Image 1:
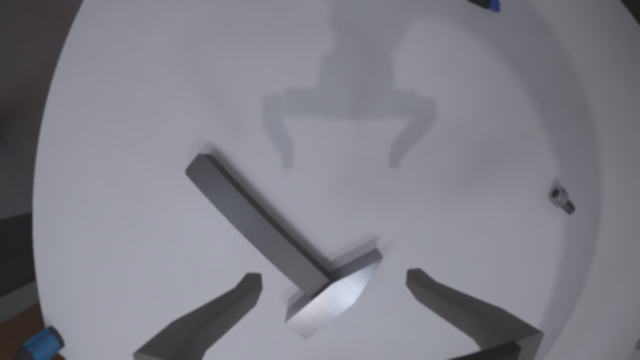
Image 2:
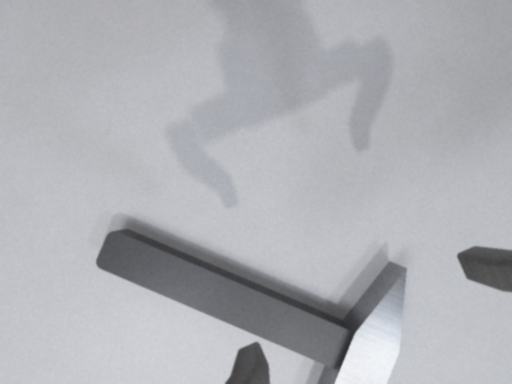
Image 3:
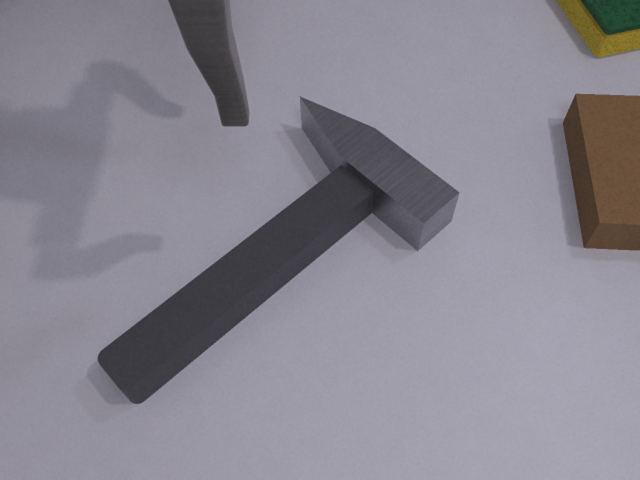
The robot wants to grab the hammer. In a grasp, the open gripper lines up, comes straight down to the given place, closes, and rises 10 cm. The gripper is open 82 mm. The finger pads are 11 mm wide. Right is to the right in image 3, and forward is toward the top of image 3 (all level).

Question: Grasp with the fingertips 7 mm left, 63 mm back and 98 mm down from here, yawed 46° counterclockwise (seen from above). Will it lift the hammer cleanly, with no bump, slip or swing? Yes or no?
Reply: No
